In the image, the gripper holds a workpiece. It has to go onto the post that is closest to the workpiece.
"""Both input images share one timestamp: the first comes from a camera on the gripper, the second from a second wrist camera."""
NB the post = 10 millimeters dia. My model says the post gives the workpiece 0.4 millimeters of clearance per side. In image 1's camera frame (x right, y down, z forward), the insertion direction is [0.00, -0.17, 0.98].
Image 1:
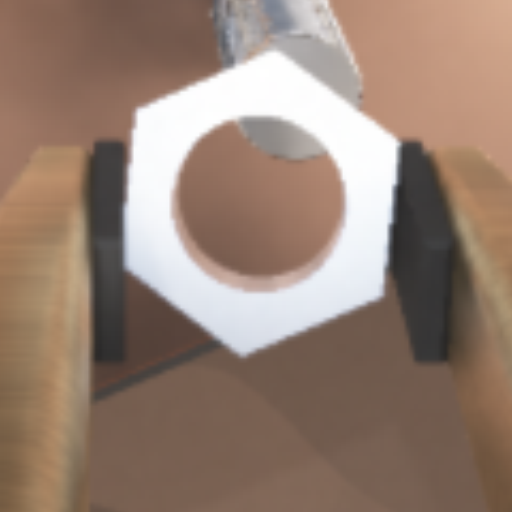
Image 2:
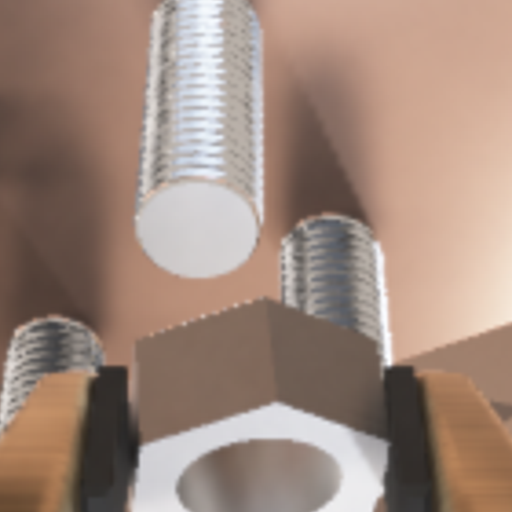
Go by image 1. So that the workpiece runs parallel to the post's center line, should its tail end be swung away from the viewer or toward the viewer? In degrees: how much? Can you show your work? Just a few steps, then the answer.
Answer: Leading end at (260, 193)
10 mm back along its center line: (258, 205)
If it were straight, that would be at (271, 243)
The difference has a component of 39.0 px toward the viewer
At about 15.99 px/mm, that's 39.0 / 15.99 = 2.4 mm
Its tail end leans asin(2.4 / 10) = 14° that way, so its leading end points away from the viewer
Answer: Away, 14 deg
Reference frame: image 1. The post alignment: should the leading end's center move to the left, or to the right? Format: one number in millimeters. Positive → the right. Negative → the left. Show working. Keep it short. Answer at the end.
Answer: Leading end at (260, 193), post at (296, 98)
Gap along the axis ≈ 18.3 mm
Pushed straight on, it lands at (243, 117)
Its miss has a component of 56.0 px to the left
Scale that way ≈ 13.61 px/mm
Offset = 56.0 / 13.61 = 4.1 mm
Answer: 4.1
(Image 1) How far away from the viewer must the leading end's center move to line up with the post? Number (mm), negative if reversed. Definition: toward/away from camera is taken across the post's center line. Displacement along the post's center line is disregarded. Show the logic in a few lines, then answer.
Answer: Image 1: leading end at (260, 193), post at (296, 98)
Image 2: leading end at (248, 377), post at (198, 231)
Let g be the gap along the axis, d the offset away from image 1's camera, and s the offset to the right in image 1
s ≈ -4.1 mm
In image 1 it looks 5.1 mm out along the axis: 0.27 g + 0.96 d + 0.05 s = 5.1
In image 2 it looks 9.7 mm out along the axis: 0.6 g - 0.76 d + 0.25 s = 9.7
Solving: g = 18.3 mm, d = 0.4 mm
Answer: -0.4
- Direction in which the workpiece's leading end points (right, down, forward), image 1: [0.09, 0.06, 0.99]
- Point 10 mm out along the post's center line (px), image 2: (194, 315)
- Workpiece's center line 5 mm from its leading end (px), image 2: (255, 439)
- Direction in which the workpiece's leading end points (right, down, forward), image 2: [-0.09, -0.76, 0.64]
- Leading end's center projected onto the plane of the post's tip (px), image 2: (249, 216)
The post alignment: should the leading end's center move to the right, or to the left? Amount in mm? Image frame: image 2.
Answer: Left, 3.8 mm
